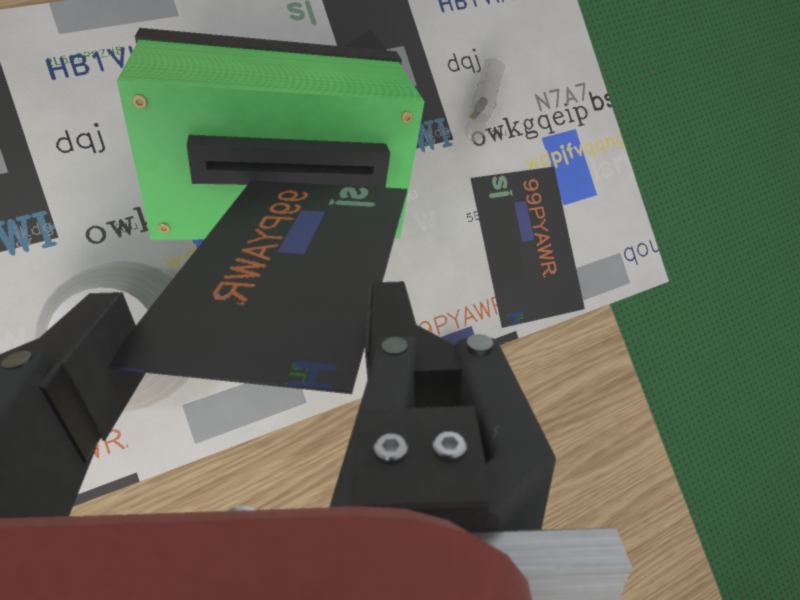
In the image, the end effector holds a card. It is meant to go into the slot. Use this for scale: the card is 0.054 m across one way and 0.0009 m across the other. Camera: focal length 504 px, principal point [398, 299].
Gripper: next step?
Swing the card's tail end 20.3° right and 3.6° farther from the camera, pivoting on its leading end. Twist it 9.4° clockwise, as seen from its tail end. Move the card 10 mm left and 3 mm closer to the camera. Then slide it straight in.
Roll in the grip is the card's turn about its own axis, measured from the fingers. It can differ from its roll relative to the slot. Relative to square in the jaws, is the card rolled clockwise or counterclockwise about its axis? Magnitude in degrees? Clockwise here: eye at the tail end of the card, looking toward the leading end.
Clockwise, 0.9°
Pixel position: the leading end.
[328, 185]
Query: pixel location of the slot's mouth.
[293, 168]
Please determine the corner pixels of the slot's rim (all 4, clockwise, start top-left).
[205, 160], [374, 166], [373, 174], [206, 169]
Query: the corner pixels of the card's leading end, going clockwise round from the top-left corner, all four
[254, 180], [403, 188], [403, 190], [255, 182]
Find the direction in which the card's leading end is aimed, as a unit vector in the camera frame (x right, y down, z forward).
[0.14, -0.64, 0.76]
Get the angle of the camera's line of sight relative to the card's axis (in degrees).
31.8°
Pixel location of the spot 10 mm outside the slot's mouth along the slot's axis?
[295, 182]
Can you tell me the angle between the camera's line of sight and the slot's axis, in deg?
27.7°
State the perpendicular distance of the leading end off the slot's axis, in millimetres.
11 mm
